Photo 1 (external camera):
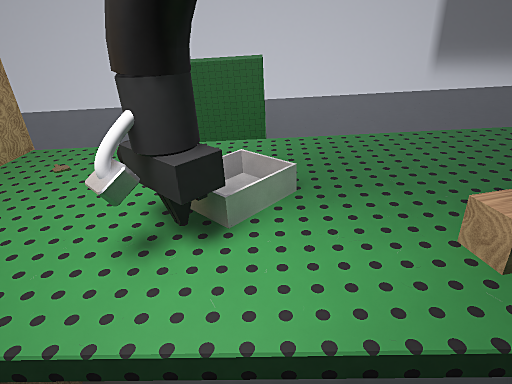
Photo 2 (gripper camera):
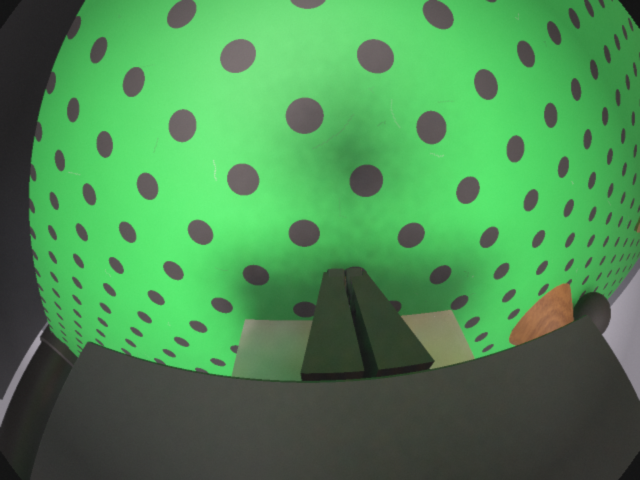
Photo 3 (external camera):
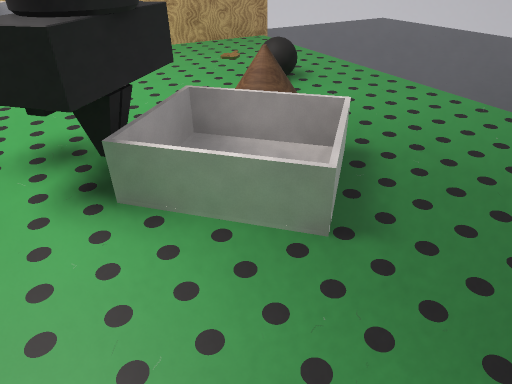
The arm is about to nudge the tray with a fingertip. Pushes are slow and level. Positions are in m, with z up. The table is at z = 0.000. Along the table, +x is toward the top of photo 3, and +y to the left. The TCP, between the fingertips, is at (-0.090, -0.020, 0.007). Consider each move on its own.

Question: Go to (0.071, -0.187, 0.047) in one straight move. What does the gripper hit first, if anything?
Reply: The tray

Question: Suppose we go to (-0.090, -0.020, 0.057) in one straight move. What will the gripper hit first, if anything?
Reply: Nothing

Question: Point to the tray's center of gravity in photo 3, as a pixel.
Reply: (243, 154)

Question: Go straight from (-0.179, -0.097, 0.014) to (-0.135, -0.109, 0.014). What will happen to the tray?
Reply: It slides along with almost no turn.

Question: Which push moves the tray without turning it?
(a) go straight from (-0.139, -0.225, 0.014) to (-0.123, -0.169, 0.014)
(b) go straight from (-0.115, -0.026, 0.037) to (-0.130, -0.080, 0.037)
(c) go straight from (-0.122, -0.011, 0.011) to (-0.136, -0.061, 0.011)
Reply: (a)

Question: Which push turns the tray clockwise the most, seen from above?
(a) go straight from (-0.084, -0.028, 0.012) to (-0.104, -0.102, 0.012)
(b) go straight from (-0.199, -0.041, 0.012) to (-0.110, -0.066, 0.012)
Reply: (b)
